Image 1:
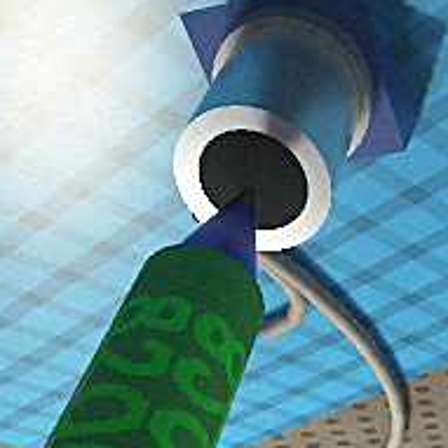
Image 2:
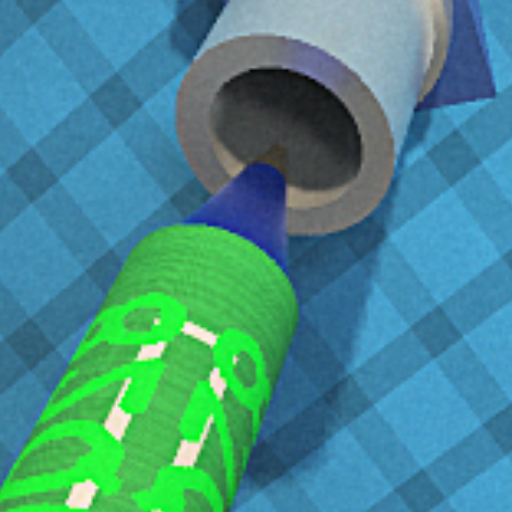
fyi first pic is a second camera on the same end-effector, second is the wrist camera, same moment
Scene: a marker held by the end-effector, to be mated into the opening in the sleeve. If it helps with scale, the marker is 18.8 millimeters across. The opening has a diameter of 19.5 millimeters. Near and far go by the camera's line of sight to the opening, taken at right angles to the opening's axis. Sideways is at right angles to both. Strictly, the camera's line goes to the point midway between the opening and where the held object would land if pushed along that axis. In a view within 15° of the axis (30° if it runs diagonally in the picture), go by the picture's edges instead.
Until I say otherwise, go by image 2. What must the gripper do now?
It's lined up and straight, so slide it straight in.

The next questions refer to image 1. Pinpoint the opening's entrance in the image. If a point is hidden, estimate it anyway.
(253, 181)

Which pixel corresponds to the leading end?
(250, 190)

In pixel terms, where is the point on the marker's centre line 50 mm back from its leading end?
(172, 364)

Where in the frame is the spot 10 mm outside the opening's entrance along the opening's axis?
(240, 210)

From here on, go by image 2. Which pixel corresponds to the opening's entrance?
(285, 140)

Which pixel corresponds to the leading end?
(279, 150)

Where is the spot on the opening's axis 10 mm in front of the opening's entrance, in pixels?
(268, 179)

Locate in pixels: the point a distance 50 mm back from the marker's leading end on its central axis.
(169, 392)

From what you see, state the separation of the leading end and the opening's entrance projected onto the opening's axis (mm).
3 mm

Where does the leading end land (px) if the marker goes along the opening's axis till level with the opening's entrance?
(284, 139)

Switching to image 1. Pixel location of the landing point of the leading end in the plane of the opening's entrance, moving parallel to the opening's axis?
(254, 182)

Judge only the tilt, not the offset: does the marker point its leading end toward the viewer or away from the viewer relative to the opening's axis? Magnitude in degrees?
0°
